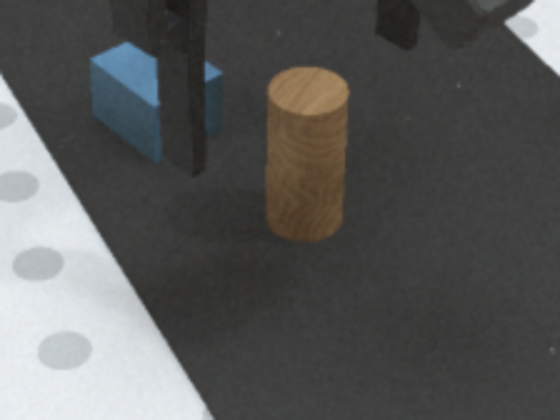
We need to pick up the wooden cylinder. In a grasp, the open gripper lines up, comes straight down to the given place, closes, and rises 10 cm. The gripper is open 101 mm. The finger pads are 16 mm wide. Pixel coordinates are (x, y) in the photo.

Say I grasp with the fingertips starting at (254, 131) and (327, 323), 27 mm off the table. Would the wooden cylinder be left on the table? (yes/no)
yes
